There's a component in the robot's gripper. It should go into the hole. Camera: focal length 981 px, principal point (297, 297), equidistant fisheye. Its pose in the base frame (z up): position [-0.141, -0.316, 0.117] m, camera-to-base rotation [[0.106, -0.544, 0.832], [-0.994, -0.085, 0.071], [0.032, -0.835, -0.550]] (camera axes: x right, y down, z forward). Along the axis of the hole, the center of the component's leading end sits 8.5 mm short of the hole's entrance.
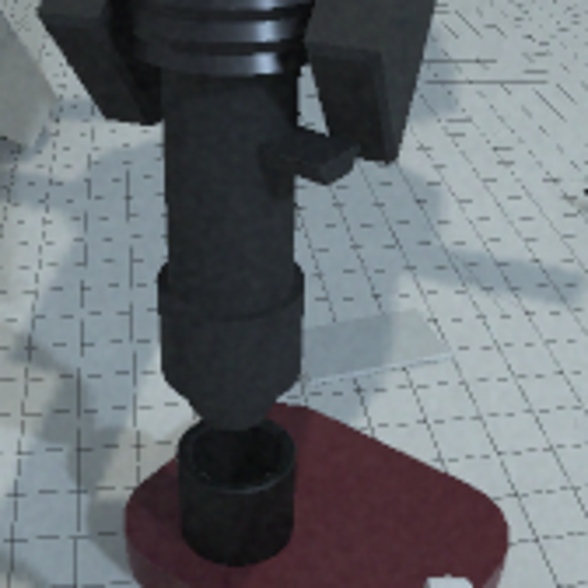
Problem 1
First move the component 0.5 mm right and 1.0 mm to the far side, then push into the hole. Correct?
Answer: Yes. It's already straight, so go ahead.
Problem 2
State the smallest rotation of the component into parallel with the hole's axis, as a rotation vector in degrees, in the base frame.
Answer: [0, 0, 0]
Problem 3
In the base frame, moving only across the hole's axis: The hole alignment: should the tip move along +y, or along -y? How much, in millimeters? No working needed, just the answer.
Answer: 0.4 mm -y
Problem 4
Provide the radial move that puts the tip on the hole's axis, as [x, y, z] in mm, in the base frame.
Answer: [1.1, -0.4, 0.0]
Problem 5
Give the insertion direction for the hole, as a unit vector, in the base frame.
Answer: [0.00, 0.00, -1.00]
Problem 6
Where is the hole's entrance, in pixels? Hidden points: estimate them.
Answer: (236, 449)
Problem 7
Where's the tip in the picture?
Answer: (231, 407)
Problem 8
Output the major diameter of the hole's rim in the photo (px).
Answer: 91
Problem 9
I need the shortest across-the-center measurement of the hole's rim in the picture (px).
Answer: 61
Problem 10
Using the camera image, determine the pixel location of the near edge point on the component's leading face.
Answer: (232, 430)
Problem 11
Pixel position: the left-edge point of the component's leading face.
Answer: (196, 407)
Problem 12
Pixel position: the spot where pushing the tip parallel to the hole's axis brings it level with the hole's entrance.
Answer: (232, 454)
